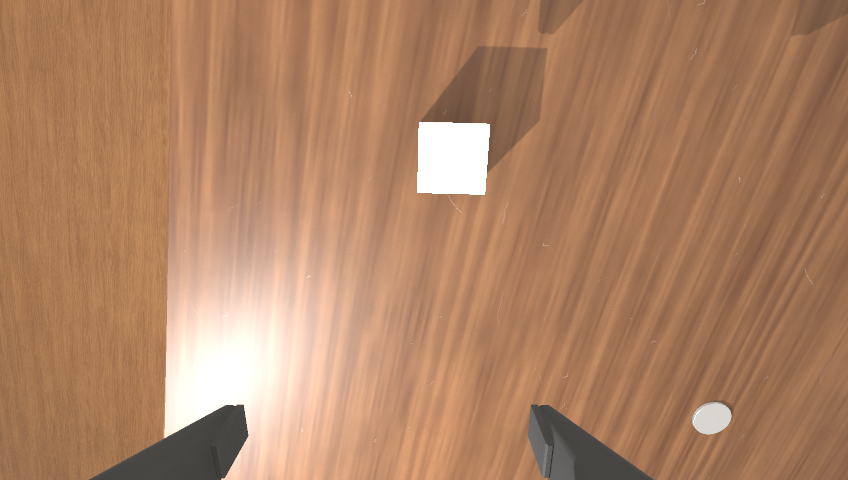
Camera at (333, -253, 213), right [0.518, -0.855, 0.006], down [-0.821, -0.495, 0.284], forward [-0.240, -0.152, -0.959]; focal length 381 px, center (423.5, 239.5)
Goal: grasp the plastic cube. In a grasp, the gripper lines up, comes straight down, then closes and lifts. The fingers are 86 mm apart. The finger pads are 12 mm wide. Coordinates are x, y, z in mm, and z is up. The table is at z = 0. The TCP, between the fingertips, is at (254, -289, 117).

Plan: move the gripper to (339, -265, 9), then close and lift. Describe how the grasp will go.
It's held firmly, and lifts cleanly.

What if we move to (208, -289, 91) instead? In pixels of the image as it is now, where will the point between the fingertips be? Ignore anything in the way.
(336, 453)

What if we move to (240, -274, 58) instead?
(355, 331)

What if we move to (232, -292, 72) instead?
(378, 381)

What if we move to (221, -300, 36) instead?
(389, 360)

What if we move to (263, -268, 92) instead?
(357, 324)

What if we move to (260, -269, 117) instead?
(341, 376)

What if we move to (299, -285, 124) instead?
(459, 308)
